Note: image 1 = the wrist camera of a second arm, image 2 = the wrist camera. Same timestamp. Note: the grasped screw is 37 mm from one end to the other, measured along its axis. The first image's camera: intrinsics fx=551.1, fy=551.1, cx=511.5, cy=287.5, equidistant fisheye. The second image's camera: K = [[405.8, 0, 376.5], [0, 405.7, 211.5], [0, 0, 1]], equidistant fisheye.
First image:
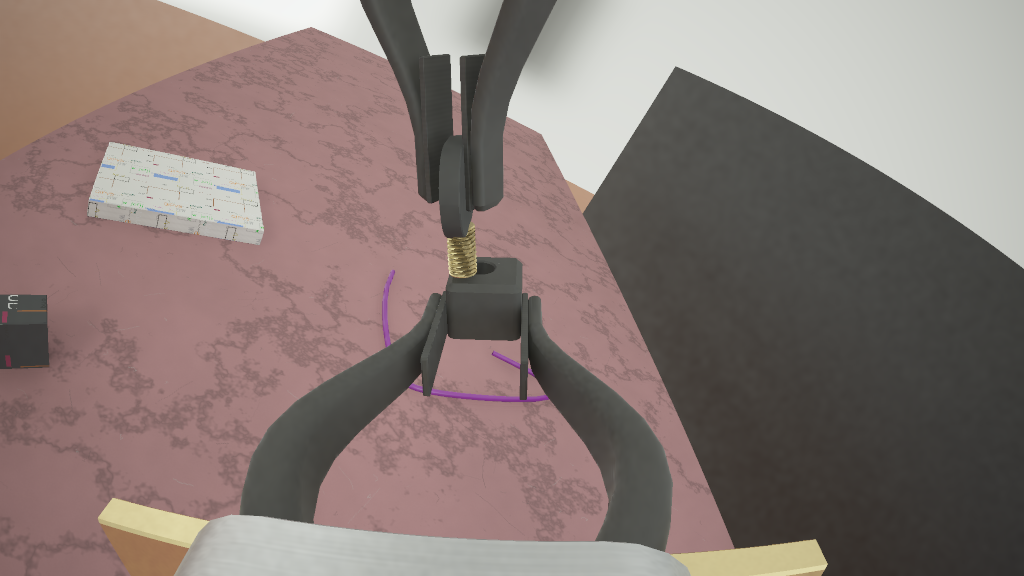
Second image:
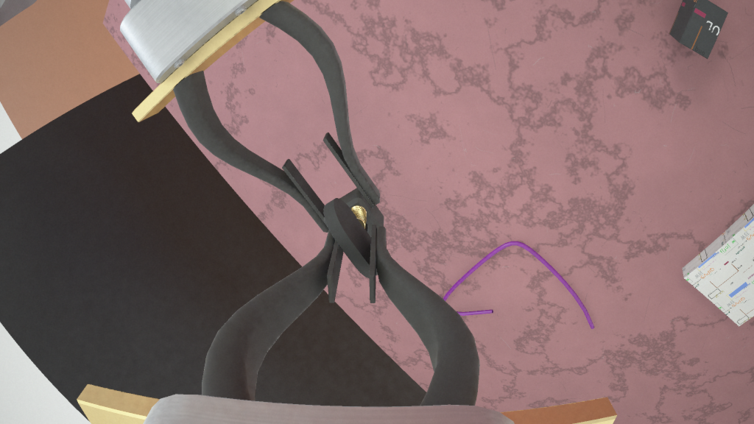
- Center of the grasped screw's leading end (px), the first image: (463, 272)
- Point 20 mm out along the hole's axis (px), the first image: (479, 201)
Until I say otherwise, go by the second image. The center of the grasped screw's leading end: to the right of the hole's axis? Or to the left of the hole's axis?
Left
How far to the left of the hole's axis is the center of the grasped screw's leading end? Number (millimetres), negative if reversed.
1.6
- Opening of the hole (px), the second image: (358, 228)
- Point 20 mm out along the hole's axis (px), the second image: (354, 248)
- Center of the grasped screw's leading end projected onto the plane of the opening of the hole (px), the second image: (358, 212)
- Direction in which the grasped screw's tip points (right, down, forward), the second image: [0.01, -0.37, 0.93]
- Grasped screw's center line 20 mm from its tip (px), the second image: (355, 232)
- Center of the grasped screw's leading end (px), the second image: (357, 213)
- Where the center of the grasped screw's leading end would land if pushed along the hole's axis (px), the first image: (463, 276)
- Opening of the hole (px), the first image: (479, 267)
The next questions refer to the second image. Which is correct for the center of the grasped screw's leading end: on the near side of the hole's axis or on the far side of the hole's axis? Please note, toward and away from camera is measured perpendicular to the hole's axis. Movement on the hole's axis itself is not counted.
Near side
